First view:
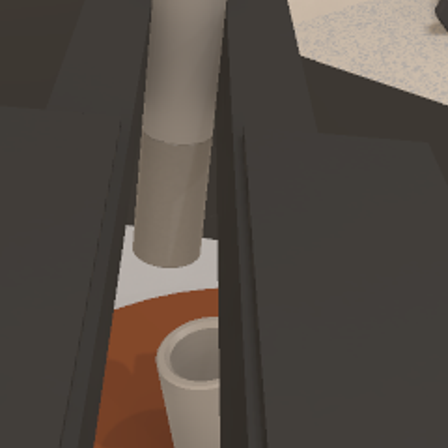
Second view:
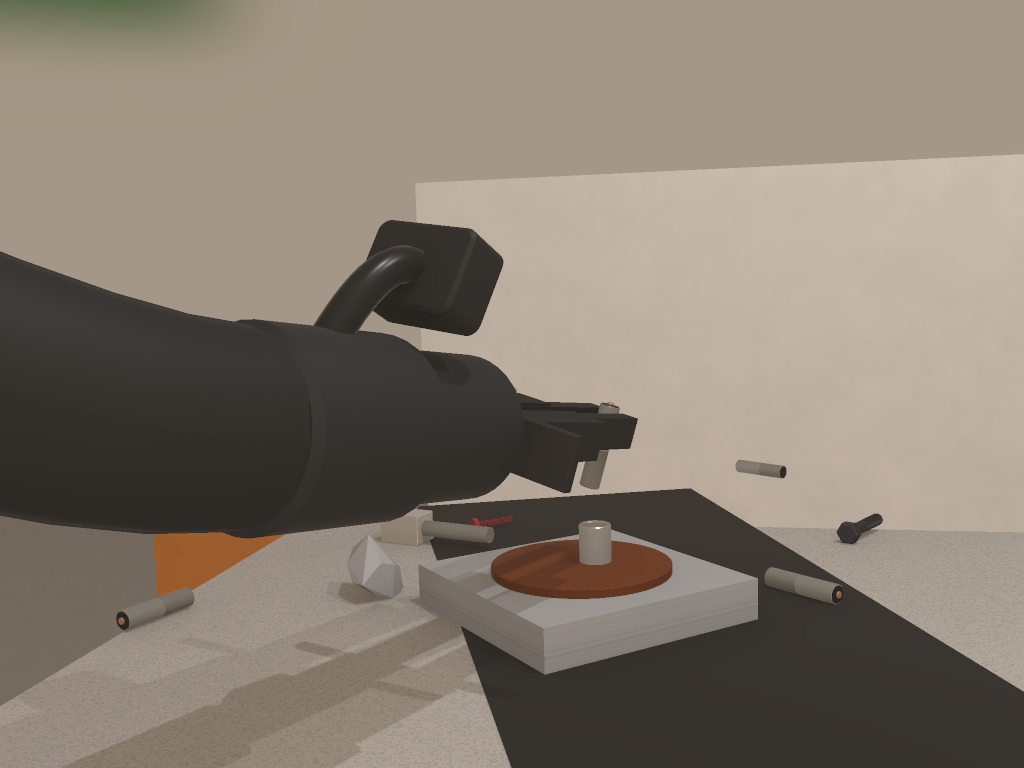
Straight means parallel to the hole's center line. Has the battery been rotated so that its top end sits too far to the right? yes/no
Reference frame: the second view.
yes

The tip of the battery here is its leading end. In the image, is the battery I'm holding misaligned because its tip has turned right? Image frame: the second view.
No

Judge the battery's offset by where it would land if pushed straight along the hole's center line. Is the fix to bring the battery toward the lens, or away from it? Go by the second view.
Toward the lens, 2.9 mm.

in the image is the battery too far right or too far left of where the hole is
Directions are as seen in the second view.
too far left

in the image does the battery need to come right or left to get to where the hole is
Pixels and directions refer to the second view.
right
